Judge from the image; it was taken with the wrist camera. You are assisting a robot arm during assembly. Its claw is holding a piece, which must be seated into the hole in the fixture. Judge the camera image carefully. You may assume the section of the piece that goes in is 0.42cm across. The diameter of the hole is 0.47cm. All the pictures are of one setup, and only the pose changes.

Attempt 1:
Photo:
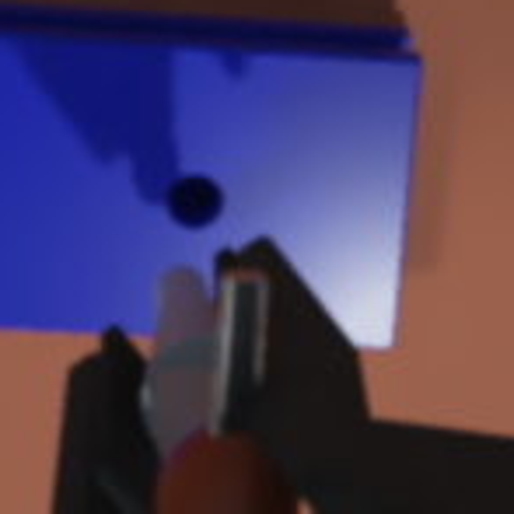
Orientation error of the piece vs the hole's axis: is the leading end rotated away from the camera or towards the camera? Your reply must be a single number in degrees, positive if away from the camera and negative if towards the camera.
8

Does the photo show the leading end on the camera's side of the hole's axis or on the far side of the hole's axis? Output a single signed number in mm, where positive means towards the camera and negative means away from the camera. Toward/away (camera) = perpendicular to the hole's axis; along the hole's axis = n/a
-4

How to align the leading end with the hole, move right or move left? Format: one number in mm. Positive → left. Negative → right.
-2

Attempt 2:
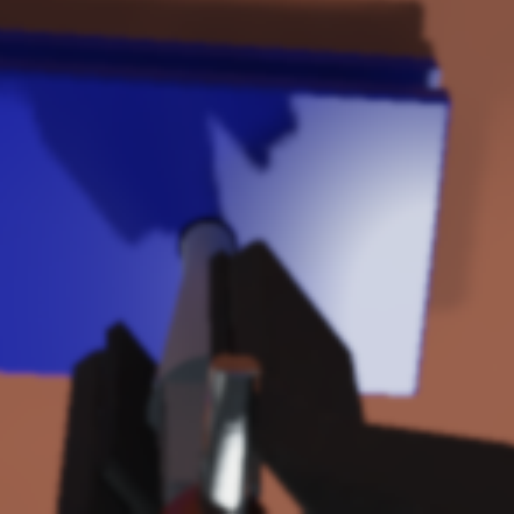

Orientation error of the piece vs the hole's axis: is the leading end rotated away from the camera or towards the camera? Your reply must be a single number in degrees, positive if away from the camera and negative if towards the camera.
0

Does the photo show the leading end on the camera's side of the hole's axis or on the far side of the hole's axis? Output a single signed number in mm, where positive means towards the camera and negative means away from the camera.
0

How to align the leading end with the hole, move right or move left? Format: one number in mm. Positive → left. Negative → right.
0

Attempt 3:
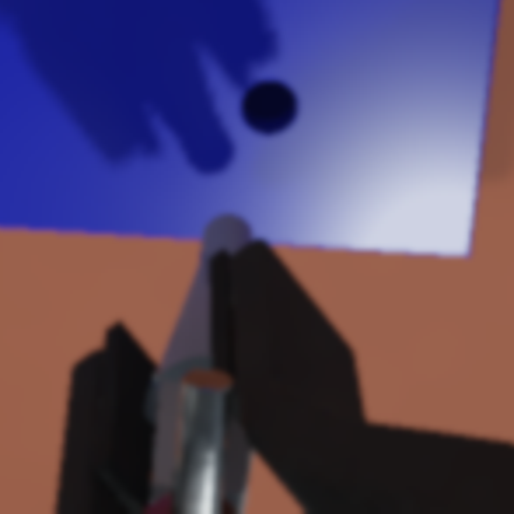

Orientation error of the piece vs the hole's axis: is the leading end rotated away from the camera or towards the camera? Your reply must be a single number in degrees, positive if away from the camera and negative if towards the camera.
-2

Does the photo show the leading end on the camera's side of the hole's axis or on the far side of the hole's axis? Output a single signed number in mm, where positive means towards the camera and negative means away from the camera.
-8

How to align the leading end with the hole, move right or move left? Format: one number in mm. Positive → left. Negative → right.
-4

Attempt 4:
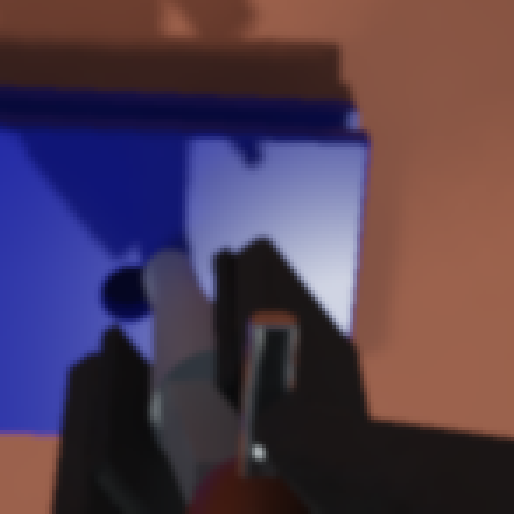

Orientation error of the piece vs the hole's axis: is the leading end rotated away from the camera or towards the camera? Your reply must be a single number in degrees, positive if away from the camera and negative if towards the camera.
3

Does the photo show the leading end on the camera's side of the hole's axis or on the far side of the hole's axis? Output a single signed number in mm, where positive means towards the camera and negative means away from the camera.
2

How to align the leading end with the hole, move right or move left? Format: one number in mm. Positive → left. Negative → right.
3

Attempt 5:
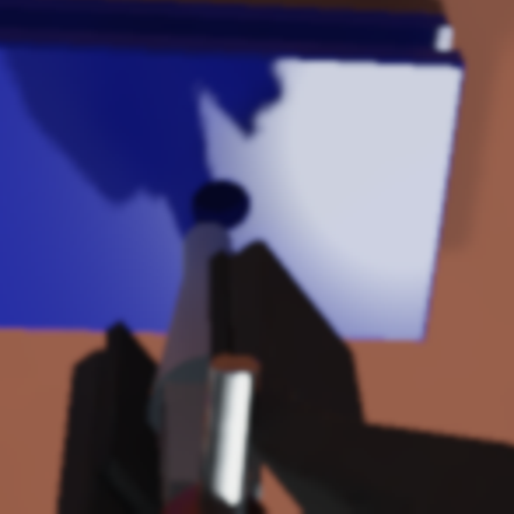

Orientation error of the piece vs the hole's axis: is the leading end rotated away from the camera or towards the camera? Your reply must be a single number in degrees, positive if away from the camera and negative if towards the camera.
6

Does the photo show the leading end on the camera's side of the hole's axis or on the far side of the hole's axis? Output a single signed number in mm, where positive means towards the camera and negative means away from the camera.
-3

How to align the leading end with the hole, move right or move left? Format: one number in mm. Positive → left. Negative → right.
-1

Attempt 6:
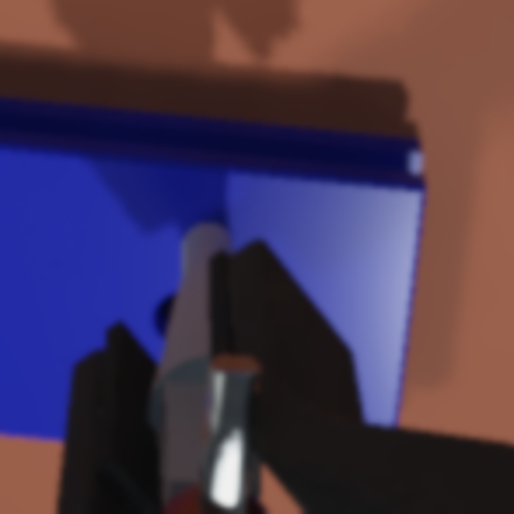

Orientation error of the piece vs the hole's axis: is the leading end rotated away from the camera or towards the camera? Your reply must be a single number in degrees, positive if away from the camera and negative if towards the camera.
1

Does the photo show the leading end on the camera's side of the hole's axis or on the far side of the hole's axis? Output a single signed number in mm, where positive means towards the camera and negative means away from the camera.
7

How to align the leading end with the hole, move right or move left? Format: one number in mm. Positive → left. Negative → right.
1

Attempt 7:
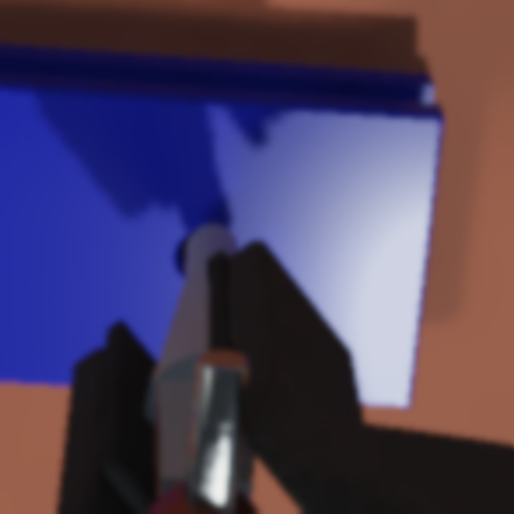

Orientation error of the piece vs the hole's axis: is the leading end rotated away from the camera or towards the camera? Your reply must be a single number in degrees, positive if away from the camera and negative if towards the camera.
0

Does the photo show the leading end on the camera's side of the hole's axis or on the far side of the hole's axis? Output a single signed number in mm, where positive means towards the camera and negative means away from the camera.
2

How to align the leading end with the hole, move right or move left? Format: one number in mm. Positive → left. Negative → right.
1

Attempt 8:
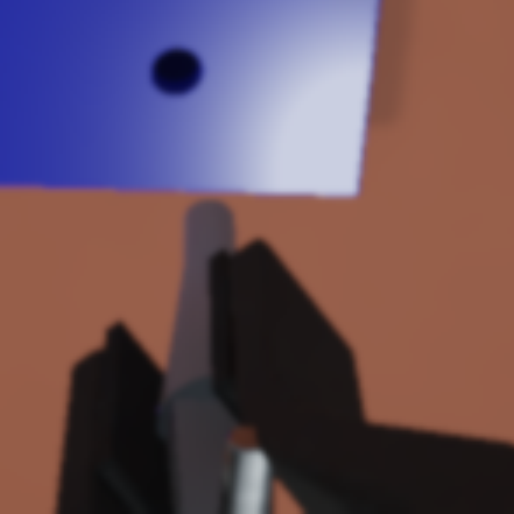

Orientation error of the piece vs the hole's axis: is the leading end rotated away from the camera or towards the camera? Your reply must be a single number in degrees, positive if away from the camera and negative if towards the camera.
-5

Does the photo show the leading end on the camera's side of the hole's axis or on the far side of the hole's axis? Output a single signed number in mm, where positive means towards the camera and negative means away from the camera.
-2

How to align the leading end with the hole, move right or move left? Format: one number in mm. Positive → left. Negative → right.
1
